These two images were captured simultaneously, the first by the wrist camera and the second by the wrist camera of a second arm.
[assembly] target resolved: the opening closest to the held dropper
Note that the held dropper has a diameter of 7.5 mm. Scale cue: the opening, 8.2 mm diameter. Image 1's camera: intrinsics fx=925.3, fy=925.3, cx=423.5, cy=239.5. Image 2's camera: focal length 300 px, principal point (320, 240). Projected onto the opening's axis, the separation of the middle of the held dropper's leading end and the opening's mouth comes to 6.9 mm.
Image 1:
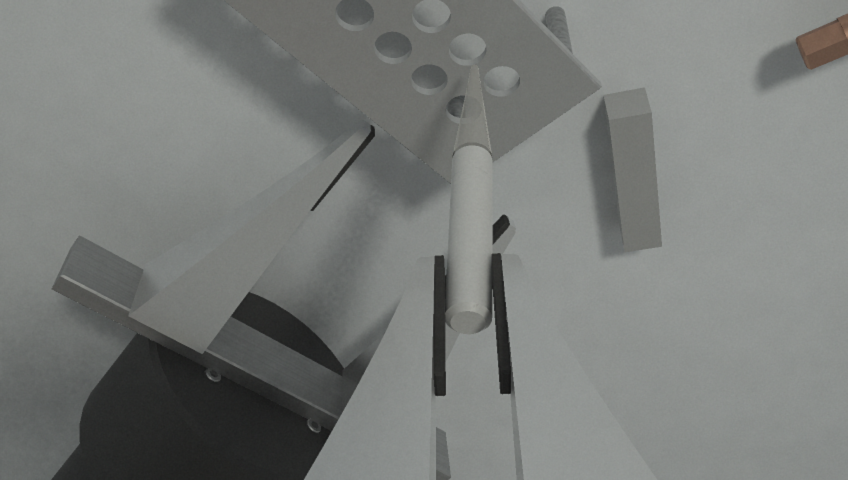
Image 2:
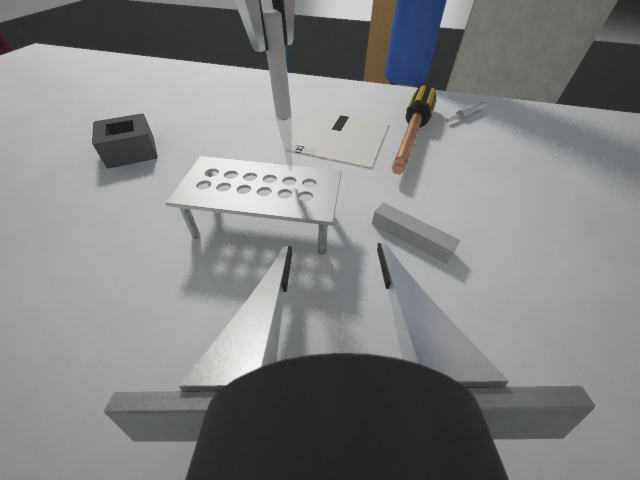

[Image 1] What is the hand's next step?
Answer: Swing the held dropper's rear end 3° right, pivoting on its leading end. Shift the held dropper 1.3 mm left. Then slide it straight in.
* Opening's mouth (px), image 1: (467, 49)
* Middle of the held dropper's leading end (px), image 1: (474, 67)
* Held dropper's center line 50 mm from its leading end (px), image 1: (470, 229)
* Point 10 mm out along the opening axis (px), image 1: (468, 76)
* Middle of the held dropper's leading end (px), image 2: (290, 169)
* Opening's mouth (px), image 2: (289, 180)
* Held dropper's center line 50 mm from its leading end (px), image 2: (278, 72)
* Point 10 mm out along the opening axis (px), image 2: (288, 165)
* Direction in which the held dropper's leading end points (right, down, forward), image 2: [0.03, 0.65, 0.76]
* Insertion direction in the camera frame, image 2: [-0.02, 0.66, 0.75]
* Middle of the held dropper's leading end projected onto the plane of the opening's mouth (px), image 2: (291, 179)
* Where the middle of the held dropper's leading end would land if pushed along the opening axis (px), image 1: (473, 49)

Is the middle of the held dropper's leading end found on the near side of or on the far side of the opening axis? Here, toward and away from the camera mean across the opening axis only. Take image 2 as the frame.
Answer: Far side
